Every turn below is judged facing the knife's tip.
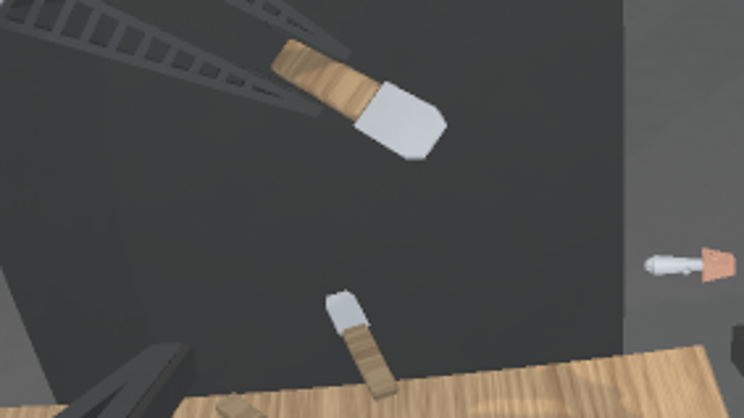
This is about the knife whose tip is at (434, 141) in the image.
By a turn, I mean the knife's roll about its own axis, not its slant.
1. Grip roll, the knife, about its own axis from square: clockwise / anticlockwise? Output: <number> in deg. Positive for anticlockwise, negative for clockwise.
-12
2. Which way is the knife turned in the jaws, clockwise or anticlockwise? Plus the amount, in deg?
clockwise, 12°
